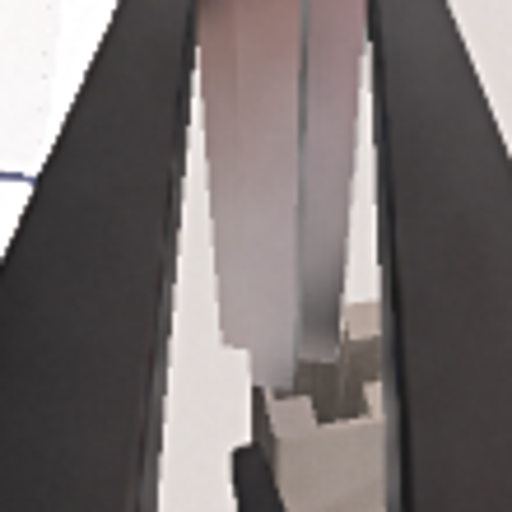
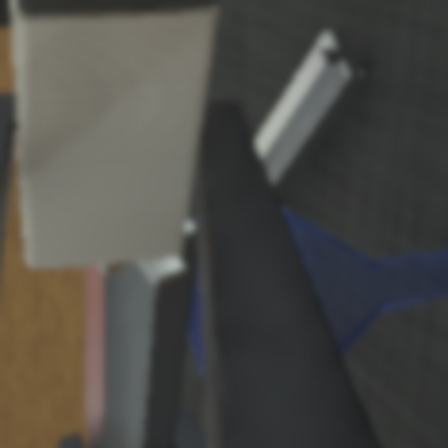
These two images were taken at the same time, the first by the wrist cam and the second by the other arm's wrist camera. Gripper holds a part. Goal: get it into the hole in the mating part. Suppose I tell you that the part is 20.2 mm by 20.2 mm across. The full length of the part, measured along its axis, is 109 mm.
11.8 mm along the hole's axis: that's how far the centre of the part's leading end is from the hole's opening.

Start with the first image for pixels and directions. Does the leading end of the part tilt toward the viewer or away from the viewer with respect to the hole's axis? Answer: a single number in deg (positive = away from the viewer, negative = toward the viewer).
2
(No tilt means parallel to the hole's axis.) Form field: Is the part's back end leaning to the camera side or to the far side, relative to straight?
The back end leans 2° to the camera side.
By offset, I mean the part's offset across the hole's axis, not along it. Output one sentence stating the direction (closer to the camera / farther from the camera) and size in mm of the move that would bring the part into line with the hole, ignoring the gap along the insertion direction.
Move it 1.5 mm farther from the camera.
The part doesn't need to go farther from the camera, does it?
Yes, it does.
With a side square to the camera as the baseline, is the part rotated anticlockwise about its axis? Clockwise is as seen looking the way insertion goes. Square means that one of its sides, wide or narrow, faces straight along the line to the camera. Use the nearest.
no
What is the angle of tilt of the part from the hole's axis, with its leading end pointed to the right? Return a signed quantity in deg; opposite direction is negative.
1
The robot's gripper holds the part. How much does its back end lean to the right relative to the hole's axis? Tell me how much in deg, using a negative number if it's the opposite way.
-1
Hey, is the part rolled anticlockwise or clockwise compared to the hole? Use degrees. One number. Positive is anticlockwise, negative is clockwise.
-22
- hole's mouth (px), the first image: [330, 367]
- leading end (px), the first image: [282, 340]
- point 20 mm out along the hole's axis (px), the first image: [336, 312]
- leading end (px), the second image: [144, 237]
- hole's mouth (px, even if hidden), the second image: [97, 203]
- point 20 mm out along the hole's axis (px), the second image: [94, 271]
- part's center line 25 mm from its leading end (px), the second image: [139, 316]
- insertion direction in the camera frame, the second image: [0.03, -0.76, -0.65]
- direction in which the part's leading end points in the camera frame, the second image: [0.01, -0.78, -0.62]
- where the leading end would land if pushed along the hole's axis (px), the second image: [148, 195]
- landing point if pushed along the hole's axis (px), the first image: [281, 371]
